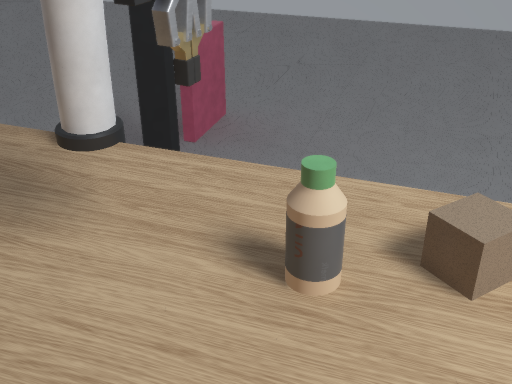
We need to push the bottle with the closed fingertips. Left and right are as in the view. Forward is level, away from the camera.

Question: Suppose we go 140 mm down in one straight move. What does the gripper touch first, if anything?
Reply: Nothing
